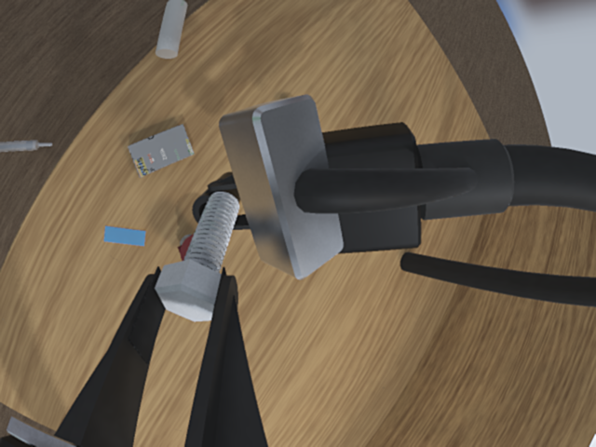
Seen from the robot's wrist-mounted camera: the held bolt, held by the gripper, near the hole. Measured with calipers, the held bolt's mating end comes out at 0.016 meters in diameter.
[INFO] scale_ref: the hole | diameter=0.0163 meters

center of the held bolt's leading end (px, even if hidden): (224, 203)
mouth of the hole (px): (209, 213)
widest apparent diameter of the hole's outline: 23 px
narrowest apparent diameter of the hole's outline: 19 px
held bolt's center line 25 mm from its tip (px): (210, 241)
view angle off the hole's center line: 33°
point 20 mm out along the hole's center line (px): (198, 225)
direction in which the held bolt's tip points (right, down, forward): [0.09, -0.70, 0.70]
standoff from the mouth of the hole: 53 mm
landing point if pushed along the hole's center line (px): (250, 171)
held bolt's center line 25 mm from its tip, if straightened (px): (205, 226)
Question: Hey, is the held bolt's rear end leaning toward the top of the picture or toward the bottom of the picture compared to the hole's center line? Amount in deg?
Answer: 19° down
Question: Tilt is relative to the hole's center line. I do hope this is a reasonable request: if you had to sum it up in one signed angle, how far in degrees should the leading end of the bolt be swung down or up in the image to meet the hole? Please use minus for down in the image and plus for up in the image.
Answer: -19°
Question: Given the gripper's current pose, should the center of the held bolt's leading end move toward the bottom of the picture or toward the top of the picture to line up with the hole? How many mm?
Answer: 31 mm down
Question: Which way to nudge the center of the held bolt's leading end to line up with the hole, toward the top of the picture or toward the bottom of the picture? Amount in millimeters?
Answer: 31 mm down
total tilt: 19°
